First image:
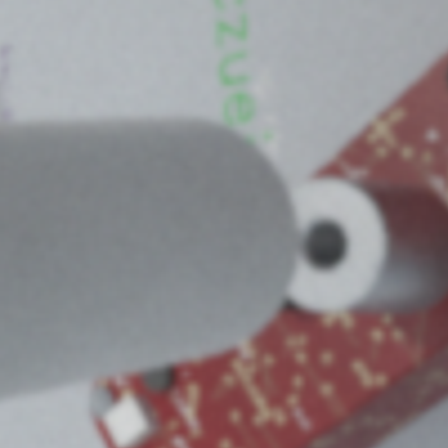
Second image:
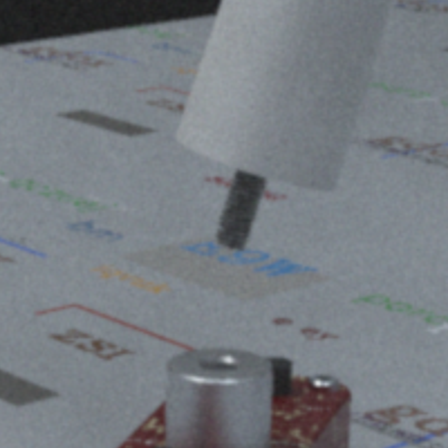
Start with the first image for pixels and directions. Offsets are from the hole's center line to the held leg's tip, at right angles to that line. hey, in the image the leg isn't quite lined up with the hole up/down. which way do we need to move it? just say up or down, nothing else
down
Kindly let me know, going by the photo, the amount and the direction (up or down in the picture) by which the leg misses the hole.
Up, 1.5 mm
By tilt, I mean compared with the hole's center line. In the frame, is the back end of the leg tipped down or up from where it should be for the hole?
down
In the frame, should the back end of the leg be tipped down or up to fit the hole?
up
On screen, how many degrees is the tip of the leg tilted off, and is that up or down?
4.5°, up
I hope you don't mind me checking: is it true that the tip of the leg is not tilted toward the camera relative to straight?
Yes
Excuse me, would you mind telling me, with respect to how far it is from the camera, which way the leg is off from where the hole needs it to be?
Too near the camera
